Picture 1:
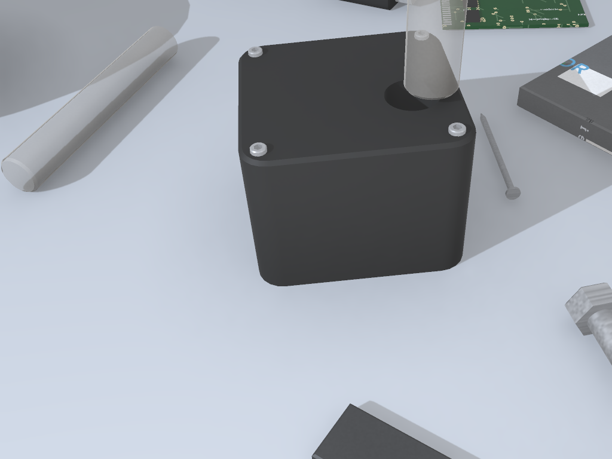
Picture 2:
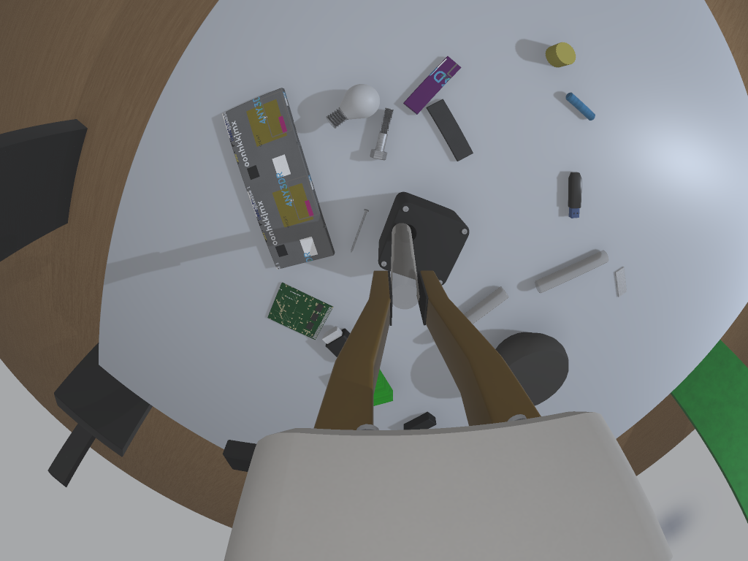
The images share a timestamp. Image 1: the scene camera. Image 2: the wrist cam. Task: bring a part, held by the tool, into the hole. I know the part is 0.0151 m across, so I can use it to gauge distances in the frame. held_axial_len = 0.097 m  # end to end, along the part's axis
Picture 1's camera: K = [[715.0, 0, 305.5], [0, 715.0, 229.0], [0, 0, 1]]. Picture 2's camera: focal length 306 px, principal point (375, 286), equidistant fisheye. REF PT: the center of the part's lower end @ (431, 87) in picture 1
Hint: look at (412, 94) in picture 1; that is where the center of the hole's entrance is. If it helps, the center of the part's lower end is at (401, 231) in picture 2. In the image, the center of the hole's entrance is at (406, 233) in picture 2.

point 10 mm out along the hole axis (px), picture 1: (413, 63)
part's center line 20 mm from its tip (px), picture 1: (436, 18)
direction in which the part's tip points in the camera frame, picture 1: [0.05, 0.75, 0.66]
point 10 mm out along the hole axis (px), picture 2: (407, 237)
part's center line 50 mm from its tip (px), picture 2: (403, 258)
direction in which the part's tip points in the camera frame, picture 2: [0.06, -0.50, 0.86]
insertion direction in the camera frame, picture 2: [0.02, -0.47, 0.88]
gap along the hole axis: 2.3 mm
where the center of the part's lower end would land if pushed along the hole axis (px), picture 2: (401, 230)
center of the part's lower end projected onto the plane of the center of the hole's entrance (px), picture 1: (430, 94)
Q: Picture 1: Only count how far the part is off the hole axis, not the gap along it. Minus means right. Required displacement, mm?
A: 5.1 mm
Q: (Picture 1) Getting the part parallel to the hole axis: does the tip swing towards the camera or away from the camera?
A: away
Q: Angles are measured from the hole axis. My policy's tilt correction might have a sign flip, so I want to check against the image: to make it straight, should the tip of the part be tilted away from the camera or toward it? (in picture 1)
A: The tip should be tilted away from the camera.
